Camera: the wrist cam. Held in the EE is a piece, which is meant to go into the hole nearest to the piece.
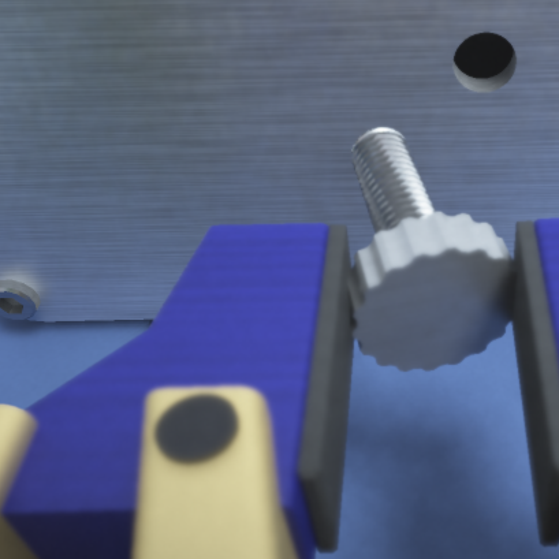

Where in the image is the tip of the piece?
(379, 151)
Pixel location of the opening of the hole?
(484, 63)
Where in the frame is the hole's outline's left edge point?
(452, 64)
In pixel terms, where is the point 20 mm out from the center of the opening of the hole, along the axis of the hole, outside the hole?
(499, 168)
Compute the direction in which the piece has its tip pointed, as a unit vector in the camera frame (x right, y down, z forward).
[-0.27, -0.72, 0.64]
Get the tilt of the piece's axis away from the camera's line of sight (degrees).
37°
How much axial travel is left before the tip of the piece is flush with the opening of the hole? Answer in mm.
11.2 mm
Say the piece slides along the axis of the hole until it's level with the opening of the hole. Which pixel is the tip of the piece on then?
(382, 96)
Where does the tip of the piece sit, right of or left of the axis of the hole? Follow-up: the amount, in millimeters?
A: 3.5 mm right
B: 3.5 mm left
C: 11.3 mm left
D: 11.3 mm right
C
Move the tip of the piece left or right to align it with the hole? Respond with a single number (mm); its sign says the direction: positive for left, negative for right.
-11.3
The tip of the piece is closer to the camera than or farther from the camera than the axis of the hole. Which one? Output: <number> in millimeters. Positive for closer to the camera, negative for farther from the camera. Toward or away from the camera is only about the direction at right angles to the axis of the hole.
-3.5
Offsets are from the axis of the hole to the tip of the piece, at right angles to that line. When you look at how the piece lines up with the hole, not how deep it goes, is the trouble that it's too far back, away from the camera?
Yes
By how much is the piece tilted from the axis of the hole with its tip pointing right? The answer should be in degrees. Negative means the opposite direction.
-14
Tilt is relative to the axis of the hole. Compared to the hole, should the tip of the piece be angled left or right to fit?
Right.
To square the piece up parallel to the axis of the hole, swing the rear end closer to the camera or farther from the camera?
Closer
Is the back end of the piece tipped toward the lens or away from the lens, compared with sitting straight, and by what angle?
Away from the lens, 3°
